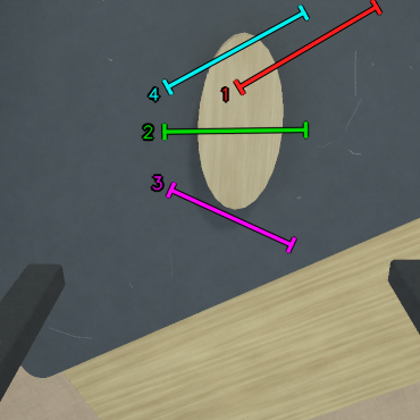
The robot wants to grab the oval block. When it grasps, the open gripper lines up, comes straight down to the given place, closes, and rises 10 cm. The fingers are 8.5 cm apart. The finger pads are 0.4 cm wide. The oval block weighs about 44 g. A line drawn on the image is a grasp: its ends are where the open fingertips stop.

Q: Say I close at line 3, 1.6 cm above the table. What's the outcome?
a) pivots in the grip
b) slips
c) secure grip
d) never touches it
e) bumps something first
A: d
